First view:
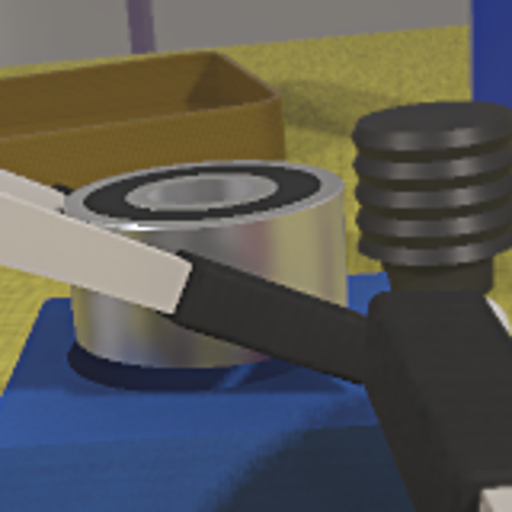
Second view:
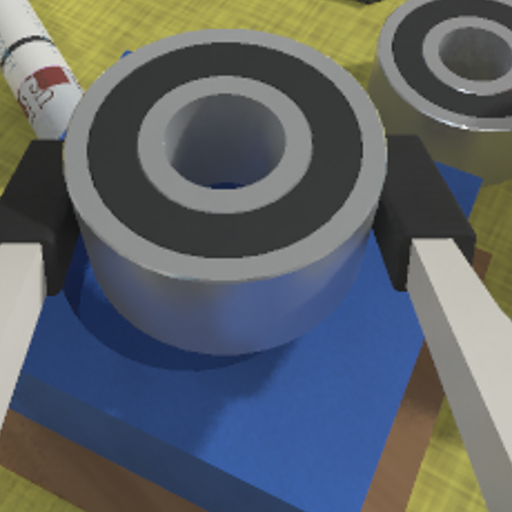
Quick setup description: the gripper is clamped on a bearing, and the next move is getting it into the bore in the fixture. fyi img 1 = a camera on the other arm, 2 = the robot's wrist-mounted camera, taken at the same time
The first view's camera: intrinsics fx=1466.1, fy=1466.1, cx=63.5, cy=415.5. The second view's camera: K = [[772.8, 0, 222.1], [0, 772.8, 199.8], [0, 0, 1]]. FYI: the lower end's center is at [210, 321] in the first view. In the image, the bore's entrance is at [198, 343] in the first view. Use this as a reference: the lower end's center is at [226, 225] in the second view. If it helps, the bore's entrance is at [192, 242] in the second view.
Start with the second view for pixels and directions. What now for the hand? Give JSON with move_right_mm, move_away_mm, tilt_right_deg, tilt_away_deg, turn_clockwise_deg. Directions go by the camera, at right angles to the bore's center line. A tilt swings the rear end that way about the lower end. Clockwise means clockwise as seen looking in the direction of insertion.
{"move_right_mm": -5.3, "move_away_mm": 0.2, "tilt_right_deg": 0, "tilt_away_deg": -1, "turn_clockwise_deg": 0}
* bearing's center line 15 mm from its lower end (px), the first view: [203, 228]
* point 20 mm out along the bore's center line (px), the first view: [187, 222]
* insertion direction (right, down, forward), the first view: [0.12, 0.92, 0.37]
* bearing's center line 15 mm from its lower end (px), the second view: [225, 166]
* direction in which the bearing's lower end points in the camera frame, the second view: [0.01, 0.57, 0.82]
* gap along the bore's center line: 5.1 mm
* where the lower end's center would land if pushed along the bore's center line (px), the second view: [226, 241]
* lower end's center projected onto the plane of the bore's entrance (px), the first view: [212, 352]
